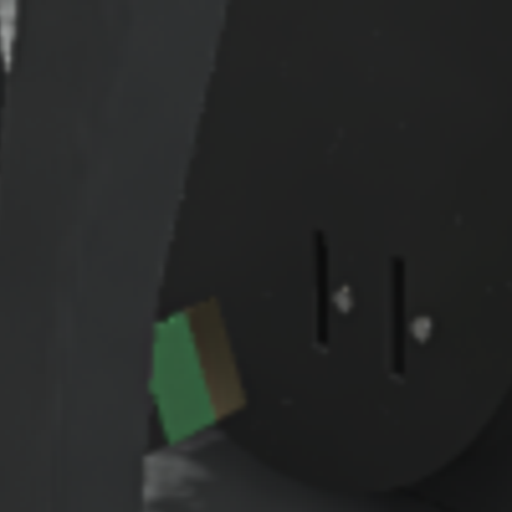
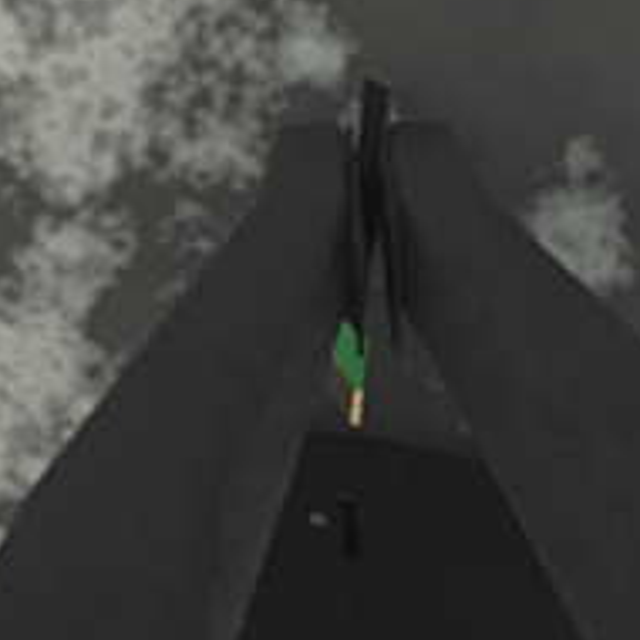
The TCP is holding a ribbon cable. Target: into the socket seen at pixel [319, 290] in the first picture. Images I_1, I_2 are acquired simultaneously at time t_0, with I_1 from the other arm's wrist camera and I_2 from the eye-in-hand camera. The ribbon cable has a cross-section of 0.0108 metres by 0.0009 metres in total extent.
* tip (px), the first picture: (228, 351)
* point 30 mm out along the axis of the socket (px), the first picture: (70, 362)
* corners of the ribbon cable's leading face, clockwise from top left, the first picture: (210, 297), (215, 298), (245, 403), (239, 403)
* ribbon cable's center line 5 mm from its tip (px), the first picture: (189, 371)
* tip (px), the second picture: (343, 406)
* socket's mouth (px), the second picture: (349, 525)
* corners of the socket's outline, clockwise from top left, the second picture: (340, 496), (355, 499), (359, 557), (344, 554)
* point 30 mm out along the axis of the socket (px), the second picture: (401, 298)
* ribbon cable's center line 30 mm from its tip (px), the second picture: (369, 160)
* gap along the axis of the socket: 14.4 mm
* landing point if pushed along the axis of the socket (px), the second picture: (320, 512)
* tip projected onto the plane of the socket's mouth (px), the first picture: (343, 317)
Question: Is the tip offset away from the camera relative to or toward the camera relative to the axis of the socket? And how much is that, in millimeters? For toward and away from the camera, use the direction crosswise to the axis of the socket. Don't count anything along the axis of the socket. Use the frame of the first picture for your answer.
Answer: toward, 2.6 mm
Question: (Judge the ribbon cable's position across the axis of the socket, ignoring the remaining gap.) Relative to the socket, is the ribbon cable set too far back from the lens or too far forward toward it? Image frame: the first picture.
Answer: Too far forward toward the lens, 2.6 mm.
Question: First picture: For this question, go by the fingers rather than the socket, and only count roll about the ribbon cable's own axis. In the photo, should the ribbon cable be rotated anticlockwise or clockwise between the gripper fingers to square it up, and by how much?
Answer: It should be rotated 12.7° clockwise between the fingers.
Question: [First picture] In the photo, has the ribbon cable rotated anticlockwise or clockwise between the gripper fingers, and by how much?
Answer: It has rotated 12.7° anticlockwise between the fingers.
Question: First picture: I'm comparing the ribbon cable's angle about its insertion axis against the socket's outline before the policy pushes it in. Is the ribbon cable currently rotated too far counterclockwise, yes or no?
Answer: Yes.
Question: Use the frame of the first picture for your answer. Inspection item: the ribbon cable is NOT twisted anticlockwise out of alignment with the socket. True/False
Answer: False
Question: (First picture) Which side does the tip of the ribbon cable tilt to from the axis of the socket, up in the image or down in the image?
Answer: up
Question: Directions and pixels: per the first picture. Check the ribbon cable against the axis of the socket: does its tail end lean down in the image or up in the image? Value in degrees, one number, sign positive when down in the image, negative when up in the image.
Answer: 9.0
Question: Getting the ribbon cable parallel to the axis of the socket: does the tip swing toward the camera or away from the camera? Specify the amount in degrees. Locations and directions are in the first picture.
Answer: toward, 1.8°
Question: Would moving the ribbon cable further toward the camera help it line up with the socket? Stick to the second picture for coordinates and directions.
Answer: Yes
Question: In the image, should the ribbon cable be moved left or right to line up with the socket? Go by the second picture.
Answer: Right
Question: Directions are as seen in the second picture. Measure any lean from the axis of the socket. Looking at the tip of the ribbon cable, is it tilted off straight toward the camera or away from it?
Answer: Toward
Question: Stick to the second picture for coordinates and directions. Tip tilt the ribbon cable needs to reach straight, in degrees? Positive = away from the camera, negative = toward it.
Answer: +6.7°
